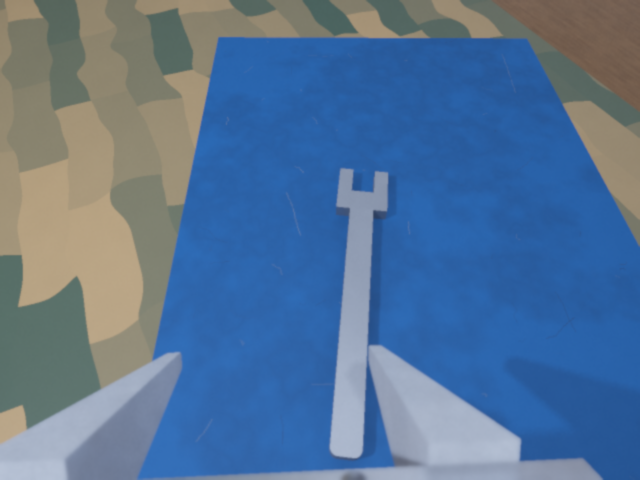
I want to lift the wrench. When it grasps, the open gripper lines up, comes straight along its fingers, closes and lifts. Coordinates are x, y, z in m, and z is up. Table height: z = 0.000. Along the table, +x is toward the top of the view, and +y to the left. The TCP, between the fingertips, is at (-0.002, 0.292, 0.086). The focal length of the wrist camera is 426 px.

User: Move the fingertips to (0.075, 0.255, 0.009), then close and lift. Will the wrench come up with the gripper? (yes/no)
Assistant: yes

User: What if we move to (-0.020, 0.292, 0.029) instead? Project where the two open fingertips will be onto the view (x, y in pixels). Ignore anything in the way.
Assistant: (208, 450) and (356, 443)

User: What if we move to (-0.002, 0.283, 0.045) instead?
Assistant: (228, 394) and (378, 388)

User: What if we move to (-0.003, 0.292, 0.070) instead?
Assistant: (192, 378) and (363, 372)

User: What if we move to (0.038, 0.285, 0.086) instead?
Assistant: (218, 254) and (378, 250)

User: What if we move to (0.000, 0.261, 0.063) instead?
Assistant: (279, 375) and (440, 369)

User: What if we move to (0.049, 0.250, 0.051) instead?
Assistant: (312, 278) and (442, 274)
